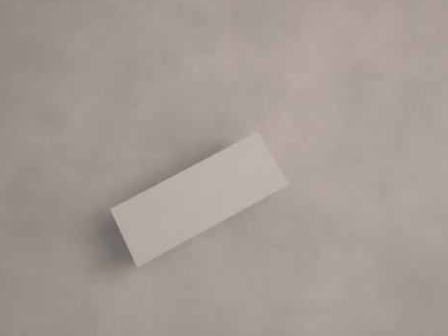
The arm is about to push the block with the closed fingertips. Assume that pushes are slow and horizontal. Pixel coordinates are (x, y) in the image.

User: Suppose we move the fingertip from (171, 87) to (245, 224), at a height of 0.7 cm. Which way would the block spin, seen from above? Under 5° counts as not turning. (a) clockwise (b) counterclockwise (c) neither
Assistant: a
